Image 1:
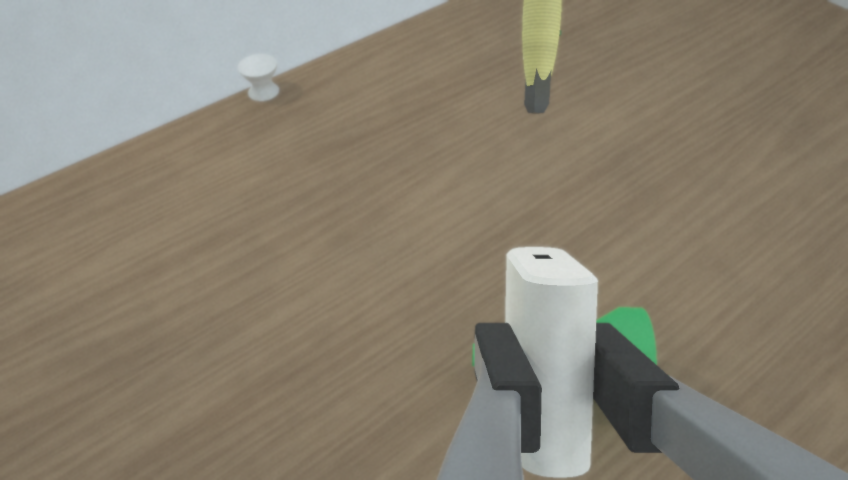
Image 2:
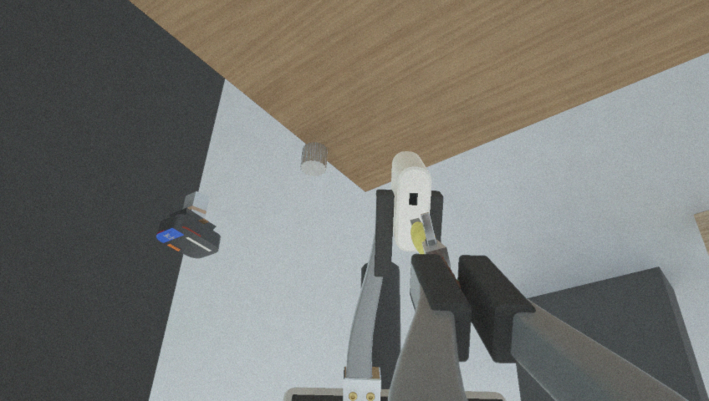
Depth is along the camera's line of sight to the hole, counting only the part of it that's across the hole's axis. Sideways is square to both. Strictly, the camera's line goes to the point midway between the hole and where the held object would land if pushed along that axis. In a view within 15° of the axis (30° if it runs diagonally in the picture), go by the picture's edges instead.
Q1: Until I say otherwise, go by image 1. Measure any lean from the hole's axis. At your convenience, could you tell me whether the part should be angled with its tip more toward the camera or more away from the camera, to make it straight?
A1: Away

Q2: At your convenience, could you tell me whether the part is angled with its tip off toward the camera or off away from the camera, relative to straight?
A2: Toward

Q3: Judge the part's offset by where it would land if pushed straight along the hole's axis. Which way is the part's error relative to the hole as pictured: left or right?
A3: Left

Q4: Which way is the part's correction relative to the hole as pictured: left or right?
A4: Right

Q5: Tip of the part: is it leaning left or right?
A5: Left.

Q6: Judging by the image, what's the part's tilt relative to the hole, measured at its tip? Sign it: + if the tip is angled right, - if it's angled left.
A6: -2°

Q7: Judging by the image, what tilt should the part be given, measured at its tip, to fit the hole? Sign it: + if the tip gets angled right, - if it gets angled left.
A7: 2°

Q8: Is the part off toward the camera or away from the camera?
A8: toward the camera

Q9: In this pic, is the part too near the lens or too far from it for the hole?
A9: Too near
